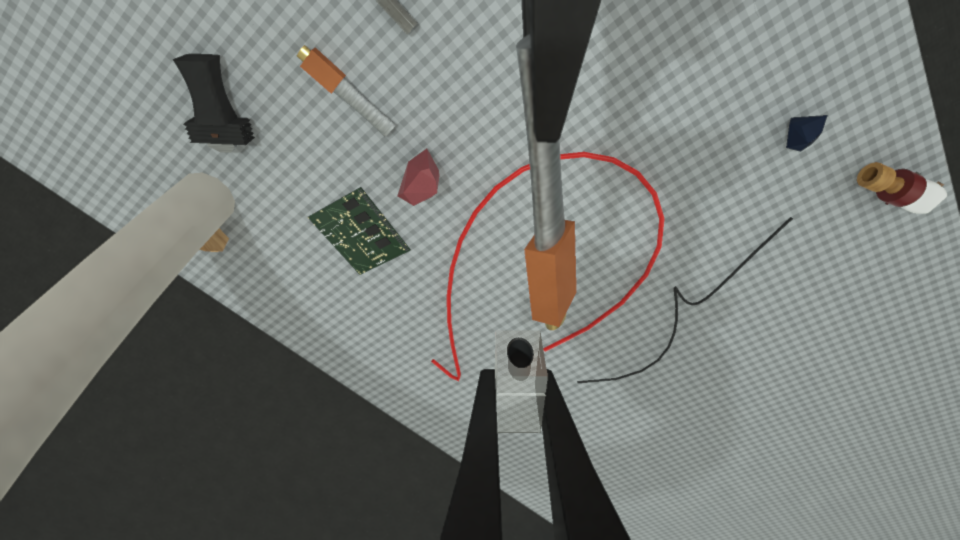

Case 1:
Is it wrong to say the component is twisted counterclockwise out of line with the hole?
Yes
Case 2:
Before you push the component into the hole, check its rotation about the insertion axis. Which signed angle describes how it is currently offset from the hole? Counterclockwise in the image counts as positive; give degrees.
-28°
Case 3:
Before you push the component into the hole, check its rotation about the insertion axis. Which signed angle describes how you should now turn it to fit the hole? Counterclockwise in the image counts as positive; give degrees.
+28°
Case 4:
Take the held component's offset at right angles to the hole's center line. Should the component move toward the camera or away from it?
toward
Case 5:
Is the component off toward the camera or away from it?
away
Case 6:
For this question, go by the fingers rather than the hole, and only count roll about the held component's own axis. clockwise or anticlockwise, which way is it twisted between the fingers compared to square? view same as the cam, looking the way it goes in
clockwise
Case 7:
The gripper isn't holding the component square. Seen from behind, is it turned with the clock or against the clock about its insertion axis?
It's turned with the clock.
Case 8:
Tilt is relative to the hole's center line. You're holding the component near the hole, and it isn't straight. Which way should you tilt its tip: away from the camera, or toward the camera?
toward
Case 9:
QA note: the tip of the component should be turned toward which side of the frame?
Left
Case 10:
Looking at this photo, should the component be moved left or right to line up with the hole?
It should be moved left.
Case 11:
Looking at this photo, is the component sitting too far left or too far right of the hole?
It's sitting too far right.
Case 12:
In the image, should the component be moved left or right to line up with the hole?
Left
